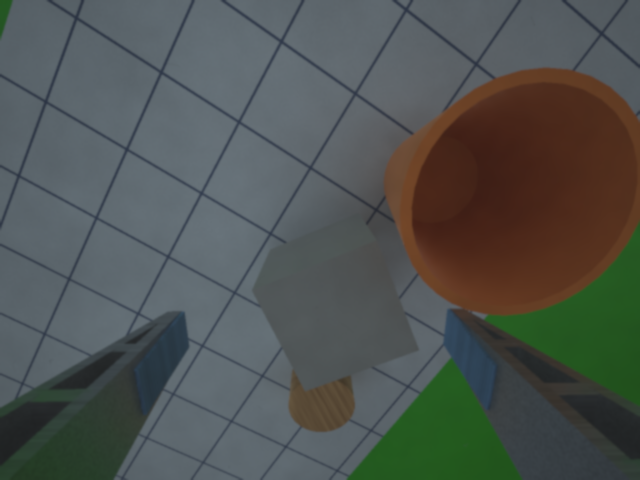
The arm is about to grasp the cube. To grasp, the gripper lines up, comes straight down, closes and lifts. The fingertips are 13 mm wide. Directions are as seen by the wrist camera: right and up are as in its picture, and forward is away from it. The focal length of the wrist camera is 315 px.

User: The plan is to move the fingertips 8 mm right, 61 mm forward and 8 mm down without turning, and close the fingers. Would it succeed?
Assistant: Yes.
